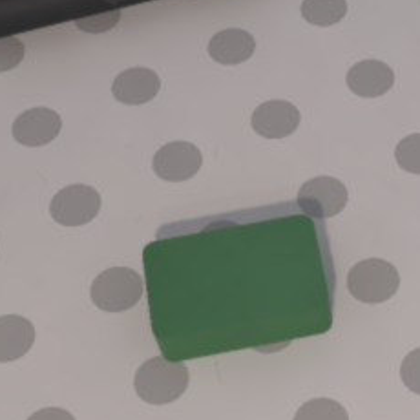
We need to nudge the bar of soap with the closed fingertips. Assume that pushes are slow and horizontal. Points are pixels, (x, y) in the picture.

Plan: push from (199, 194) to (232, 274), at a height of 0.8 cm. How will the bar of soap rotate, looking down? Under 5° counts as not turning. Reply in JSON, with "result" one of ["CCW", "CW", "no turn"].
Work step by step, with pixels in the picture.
In the picture, it goes mostly down.
The center of mass is at (237, 287). Projected to the push's height, it's at (238, 291).
The push's line passes through the center of mass.
Pushing down, through the center of mass, slides it with almost no turn.
Answer: {"result": "no turn"}
